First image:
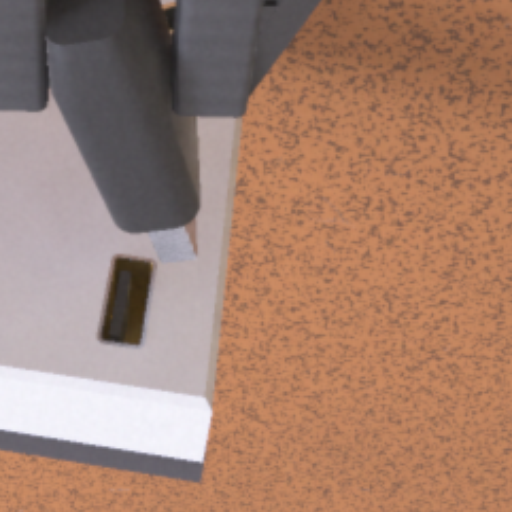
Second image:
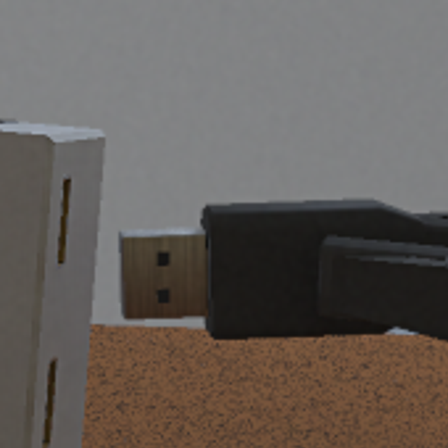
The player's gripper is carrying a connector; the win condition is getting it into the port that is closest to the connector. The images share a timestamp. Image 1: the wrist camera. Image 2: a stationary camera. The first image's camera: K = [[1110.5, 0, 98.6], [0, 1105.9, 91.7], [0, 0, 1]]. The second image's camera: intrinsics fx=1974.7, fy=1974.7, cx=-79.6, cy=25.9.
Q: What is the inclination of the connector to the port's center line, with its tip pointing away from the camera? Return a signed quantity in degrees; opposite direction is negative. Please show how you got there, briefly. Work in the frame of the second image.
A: If it were straight, the connector would be seen about 81° from end-on
It's seen about 95° from end-on
Its rear end leans 95 - 81 = 14° farther from the camera, so its tip points closer to the camera
Final answer: -14
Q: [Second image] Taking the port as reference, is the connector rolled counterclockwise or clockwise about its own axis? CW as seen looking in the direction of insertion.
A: counterclockwise
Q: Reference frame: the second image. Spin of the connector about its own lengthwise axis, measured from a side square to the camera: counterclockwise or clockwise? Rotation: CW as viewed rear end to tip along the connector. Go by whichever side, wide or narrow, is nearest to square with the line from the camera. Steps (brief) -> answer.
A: Across its tip, its midline runs from [119, 233] to [122, 316]
Square to the camera, that would run from [119, 232] to [123, 318]
So it's rolled about 14° counterclockwise
Final answer: counterclockwise
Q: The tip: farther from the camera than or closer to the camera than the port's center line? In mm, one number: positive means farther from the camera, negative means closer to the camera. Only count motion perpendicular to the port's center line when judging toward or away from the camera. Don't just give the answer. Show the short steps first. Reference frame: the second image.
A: The second image: tip at [121, 275], port at [63, 221]
The first image: tip at [178, 219], port at [127, 300]
Let g be the gap along the axis, d the offset away from the second image's camera, and s the offset downward in the second image
s ≈ 6.7 mm
In the second image it looks 8.7 mm out along the axis: 0.98 g + 0.19 d = 8.7
In the first image it looks 5.6 mm across the axis (right is positive): -0.98 d + 0.19 s = 5.6
Solving: g = 9.7 mm, d = -4.4 mm
Final answer: -4.4
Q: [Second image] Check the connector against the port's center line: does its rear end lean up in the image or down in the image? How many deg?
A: up, 8 deg
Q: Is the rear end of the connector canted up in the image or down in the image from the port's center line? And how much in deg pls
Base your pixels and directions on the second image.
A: up, 8 deg
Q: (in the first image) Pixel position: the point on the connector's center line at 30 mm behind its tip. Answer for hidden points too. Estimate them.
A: [117, 66]
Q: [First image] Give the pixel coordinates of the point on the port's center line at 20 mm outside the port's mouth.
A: [133, 202]
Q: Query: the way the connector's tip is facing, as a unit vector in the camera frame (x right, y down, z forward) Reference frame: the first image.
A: [0.26, 0.61, 0.75]
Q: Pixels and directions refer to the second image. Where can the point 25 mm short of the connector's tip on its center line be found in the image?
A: [298, 268]
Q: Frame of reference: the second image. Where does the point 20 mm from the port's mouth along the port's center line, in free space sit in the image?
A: [201, 235]
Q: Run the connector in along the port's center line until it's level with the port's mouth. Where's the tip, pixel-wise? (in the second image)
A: [53, 267]
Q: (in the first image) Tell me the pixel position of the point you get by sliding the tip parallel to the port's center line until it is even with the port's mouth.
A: [173, 265]
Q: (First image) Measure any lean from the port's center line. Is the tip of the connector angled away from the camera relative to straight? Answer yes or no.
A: yes
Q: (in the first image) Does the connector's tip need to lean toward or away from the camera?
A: It needs to lean toward the camera.
